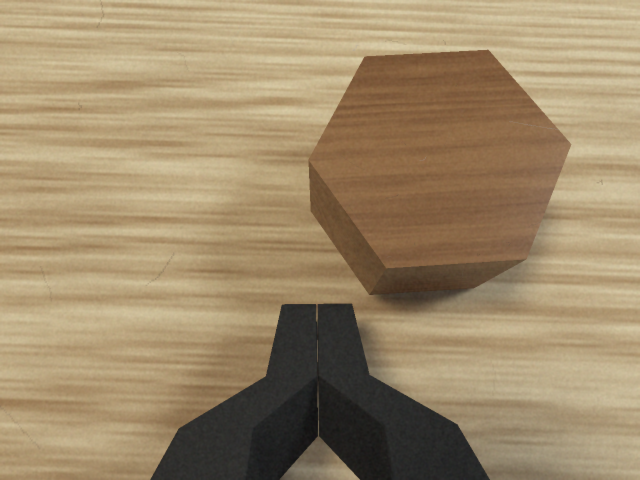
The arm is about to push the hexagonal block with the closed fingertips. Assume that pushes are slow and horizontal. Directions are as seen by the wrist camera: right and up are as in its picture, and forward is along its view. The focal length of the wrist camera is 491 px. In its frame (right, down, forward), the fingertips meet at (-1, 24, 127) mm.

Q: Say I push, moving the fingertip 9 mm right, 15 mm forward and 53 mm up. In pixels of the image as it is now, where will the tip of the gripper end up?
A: (347, 138)

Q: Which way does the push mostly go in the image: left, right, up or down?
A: up

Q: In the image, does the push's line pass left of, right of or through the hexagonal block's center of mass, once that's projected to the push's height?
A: Left of it

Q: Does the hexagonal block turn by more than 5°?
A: Yes
